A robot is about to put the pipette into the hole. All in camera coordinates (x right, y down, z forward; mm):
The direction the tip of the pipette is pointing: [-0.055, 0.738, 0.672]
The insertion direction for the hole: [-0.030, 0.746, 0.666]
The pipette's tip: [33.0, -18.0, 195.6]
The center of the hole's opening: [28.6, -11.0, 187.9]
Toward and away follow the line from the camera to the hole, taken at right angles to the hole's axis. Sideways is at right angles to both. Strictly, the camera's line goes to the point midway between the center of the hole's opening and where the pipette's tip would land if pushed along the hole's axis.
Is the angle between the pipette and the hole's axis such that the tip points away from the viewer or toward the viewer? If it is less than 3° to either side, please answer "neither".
neither
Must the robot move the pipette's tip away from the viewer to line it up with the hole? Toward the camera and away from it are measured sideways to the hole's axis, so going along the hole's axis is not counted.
no
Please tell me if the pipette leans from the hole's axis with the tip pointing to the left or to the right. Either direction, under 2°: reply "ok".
ok
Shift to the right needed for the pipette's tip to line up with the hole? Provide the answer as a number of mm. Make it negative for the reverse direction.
-2
